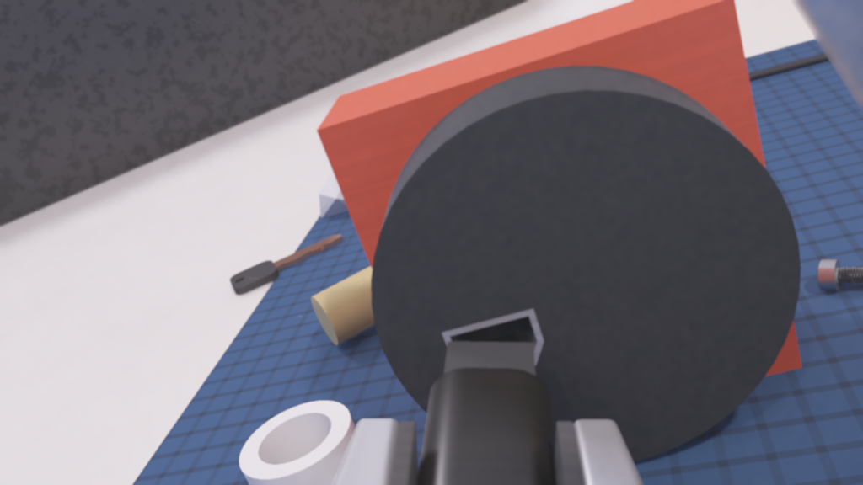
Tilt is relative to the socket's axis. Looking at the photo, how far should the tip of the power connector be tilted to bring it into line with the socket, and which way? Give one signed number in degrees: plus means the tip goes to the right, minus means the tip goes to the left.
-2°
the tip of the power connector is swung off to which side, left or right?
right
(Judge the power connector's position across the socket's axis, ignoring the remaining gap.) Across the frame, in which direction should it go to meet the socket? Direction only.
right
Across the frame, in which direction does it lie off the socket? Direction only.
left
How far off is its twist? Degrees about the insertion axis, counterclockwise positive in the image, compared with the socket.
-17
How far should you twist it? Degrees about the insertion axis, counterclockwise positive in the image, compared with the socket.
+17
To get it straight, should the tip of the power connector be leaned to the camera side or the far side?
Lean it 2° to the far side.
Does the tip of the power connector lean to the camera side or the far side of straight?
It leans to the camera side, by 2°.
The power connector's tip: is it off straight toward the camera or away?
Toward, by 2°.
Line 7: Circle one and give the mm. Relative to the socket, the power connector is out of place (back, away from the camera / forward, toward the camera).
Forward, toward the camera, 1 mm
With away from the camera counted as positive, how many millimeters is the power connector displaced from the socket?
-1 mm
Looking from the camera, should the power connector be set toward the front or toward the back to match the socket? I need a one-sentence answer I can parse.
It should be set toward the back.
